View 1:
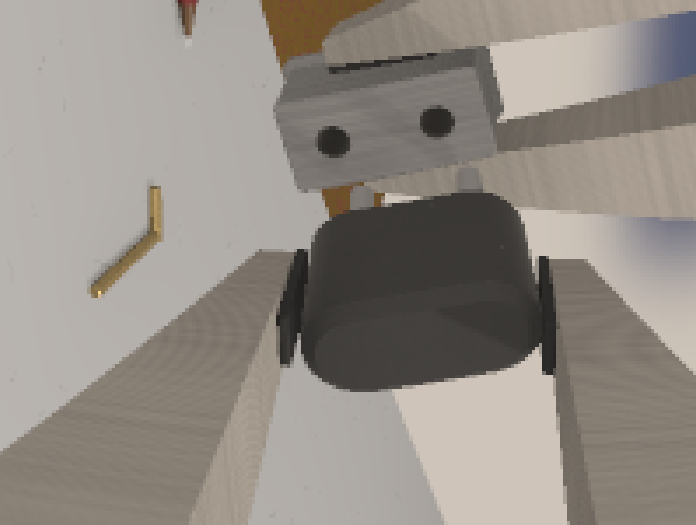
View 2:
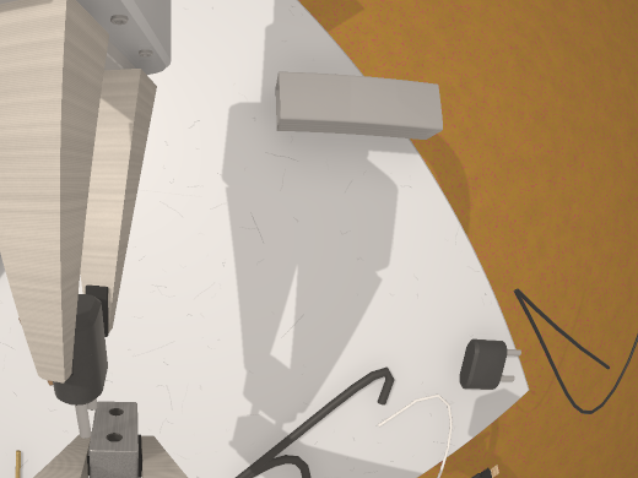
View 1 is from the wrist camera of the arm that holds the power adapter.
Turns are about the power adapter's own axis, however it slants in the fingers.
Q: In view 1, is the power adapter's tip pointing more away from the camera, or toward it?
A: Away
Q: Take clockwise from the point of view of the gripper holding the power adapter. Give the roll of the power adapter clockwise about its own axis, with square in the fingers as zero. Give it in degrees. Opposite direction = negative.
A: -12
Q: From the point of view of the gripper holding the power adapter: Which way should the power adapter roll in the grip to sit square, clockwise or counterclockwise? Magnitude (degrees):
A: Clockwise, 12 deg
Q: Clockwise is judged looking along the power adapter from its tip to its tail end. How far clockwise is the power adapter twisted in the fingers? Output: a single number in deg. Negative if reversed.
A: 12
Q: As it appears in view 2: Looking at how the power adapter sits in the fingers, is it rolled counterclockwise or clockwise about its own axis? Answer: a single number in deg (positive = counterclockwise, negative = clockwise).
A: 12
